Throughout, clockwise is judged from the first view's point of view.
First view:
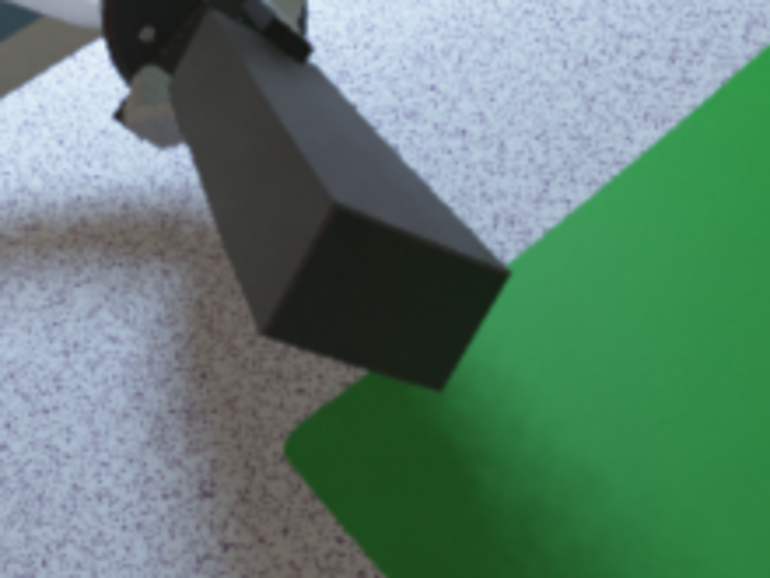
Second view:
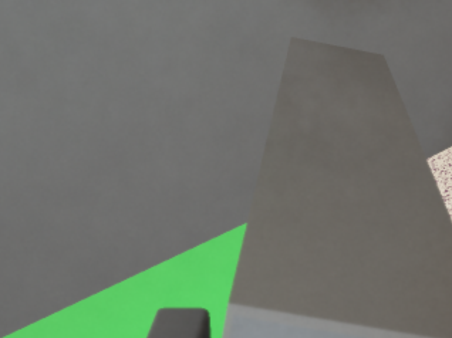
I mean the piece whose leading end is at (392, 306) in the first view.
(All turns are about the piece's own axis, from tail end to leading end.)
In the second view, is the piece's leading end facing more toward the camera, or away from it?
away
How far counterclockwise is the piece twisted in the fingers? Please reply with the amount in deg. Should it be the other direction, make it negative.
11
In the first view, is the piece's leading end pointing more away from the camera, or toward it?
toward
